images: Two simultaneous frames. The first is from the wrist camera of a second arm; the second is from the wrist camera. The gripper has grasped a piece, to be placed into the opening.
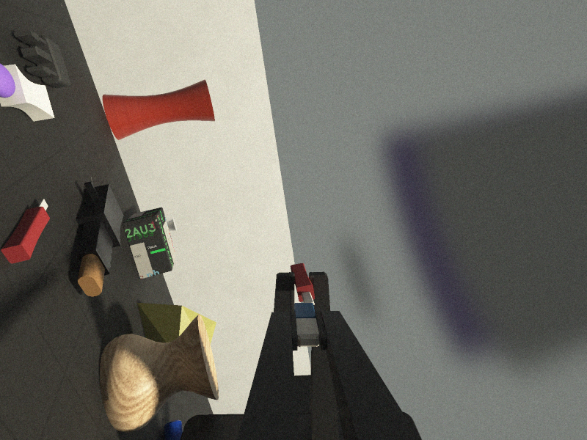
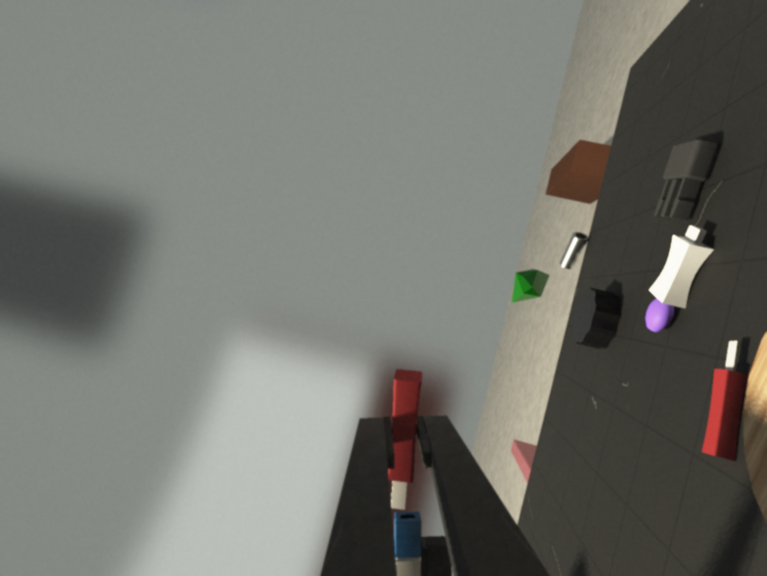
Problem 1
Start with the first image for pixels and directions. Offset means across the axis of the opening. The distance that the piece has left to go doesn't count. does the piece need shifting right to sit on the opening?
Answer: no
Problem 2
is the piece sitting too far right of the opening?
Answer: yes
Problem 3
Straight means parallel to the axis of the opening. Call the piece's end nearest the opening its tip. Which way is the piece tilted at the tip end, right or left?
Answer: Right
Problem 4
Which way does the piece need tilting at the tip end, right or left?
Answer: Left
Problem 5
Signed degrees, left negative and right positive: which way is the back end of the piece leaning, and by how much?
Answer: -4°
